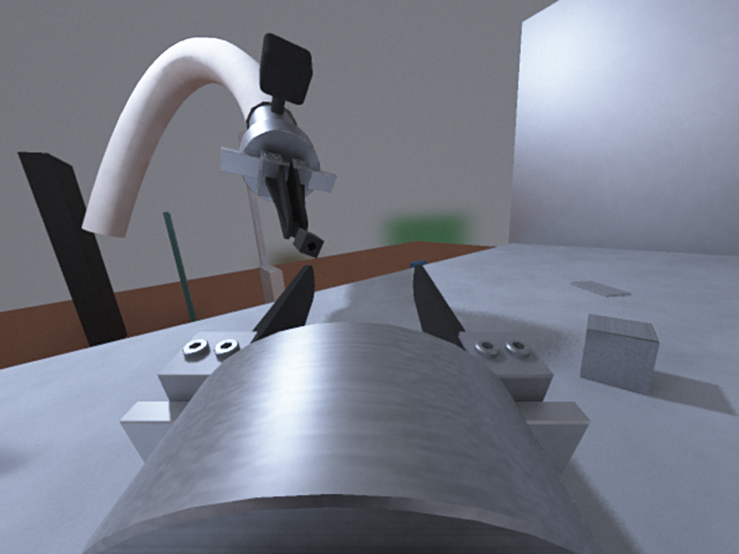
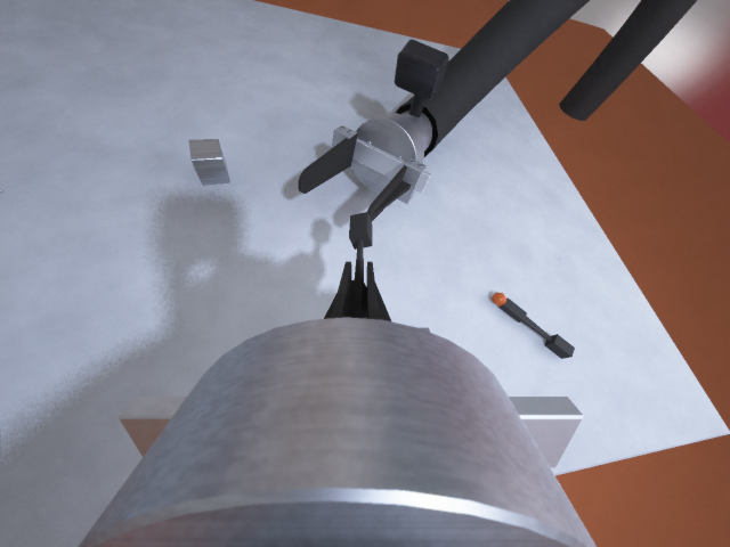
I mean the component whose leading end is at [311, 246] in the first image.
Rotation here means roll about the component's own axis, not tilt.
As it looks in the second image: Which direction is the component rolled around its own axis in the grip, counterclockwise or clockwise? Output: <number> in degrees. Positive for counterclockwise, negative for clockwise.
16

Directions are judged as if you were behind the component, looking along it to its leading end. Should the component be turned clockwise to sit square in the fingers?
yes

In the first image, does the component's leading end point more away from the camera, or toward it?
toward
